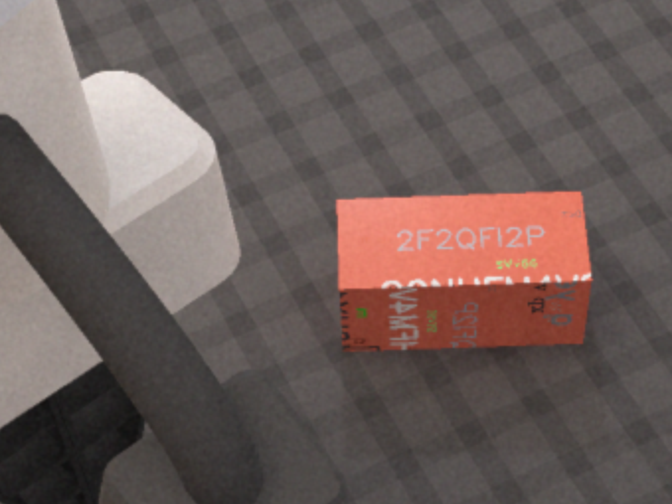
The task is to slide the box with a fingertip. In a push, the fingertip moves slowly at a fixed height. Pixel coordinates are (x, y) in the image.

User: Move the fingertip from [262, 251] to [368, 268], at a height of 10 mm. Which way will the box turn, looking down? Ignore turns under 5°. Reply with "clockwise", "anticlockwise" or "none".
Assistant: none

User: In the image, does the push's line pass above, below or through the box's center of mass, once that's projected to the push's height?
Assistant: Through it

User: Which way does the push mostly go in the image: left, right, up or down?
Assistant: right
